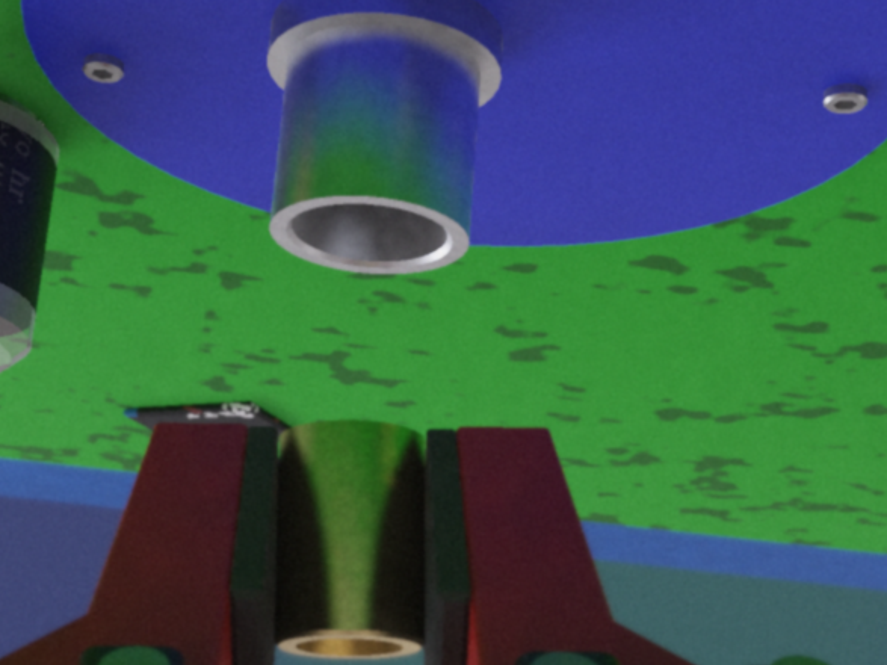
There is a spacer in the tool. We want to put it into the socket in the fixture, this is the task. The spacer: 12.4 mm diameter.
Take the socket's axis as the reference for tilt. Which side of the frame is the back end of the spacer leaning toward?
Right
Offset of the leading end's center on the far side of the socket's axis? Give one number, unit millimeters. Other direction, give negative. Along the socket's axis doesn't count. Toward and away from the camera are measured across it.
-16.7
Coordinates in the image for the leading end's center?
(351, 440)
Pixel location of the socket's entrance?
(369, 237)
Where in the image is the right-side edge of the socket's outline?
(446, 243)
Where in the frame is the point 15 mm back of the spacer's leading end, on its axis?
(349, 616)
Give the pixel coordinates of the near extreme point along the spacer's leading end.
(353, 419)
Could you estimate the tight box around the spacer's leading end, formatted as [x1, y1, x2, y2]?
[279, 419, 424, 459]
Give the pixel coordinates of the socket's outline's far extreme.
(366, 265)
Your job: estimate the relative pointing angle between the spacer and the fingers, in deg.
44 deg
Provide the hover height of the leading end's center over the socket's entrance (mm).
25.4 mm
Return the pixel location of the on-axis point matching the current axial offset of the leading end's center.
(346, 487)
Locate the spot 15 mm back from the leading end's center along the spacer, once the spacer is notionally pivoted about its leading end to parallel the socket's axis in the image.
(336, 616)
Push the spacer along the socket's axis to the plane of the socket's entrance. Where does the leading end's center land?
(376, 165)
